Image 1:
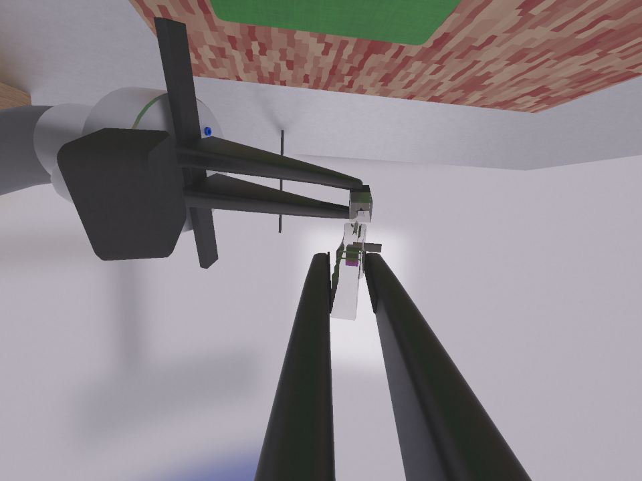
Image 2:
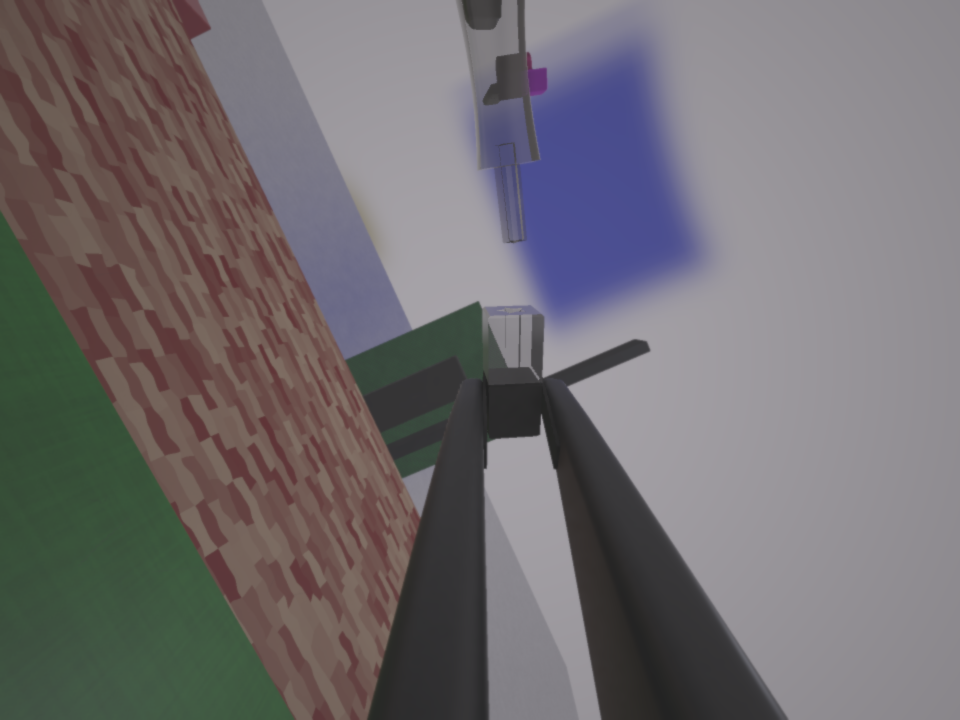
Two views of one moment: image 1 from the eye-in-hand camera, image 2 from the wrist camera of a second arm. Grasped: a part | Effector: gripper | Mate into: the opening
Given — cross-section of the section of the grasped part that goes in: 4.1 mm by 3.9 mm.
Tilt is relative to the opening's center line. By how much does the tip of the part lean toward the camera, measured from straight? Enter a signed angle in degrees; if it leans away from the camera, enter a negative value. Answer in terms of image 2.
-7°

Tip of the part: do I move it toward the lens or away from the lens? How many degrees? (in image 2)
Toward the lens, 7°

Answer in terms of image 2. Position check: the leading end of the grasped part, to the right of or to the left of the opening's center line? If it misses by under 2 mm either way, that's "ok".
ok

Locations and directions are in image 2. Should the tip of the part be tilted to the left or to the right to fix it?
The tip should be tilted to the left.

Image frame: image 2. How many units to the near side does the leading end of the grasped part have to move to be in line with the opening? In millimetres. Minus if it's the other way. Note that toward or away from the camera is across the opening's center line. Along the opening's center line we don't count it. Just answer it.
-2

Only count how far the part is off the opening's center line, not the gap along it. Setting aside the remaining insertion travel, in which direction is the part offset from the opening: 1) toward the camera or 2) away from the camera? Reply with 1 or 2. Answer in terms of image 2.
1
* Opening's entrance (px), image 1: [360, 212]
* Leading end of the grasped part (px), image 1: [356, 225]
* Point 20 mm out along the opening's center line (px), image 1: [363, 234]
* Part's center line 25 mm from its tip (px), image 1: [352, 249]
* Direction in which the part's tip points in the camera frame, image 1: [0.17, -0.37, 0.91]
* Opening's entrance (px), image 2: [511, 310]
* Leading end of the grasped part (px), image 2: [515, 241]
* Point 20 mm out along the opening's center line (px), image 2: [513, 192]
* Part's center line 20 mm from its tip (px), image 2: [500, 103]
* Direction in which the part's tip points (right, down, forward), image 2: [0.14, 0.90, 0.40]
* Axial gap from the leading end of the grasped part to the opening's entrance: 12 mm
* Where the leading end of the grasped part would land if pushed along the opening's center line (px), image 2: [514, 312]
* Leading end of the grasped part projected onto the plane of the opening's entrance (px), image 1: [355, 212]

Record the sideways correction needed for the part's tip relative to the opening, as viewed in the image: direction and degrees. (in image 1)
Left, 4°

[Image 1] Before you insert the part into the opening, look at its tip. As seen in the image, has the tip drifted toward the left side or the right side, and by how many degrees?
The right side, 4 degrees
